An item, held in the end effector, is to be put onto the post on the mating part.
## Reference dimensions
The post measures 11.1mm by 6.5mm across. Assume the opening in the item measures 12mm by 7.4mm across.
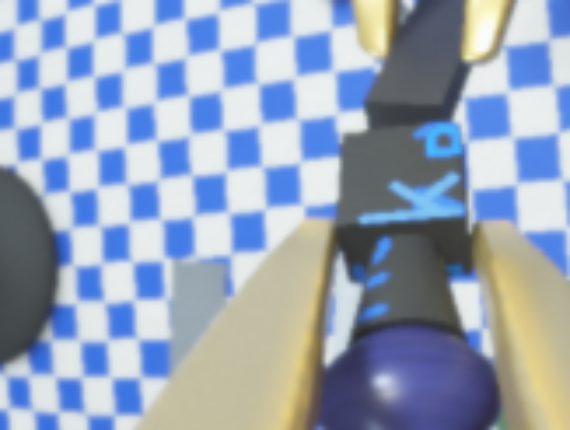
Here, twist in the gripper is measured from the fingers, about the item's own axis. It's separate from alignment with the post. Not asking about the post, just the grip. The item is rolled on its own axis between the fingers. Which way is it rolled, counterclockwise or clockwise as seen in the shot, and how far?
Counterclockwise, 8°

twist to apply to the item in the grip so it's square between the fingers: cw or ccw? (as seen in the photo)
cw

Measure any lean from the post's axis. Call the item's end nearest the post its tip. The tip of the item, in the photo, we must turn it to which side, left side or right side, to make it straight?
right

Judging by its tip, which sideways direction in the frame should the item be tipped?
Right

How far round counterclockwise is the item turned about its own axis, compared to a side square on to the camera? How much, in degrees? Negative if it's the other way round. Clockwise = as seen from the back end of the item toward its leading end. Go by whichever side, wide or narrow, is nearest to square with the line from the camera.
+6

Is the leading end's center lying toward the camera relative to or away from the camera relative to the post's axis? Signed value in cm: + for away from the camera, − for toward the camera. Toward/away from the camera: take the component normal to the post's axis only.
+0.05

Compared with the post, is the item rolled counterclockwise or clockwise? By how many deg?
0 degrees
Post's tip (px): [403, 123]
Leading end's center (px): [405, 156]
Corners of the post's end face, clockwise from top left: [362, 101], [440, 105], [444, 144], [368, 139]
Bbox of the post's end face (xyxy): [362, 101, 444, 144]
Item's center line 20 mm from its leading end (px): [406, 271]
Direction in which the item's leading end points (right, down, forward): [0.01, -0.72, 0.69]
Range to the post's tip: 12.4 cm
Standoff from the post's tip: 0.59 cm
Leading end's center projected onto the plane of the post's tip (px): [415, 131]
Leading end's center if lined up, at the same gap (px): [392, 148]
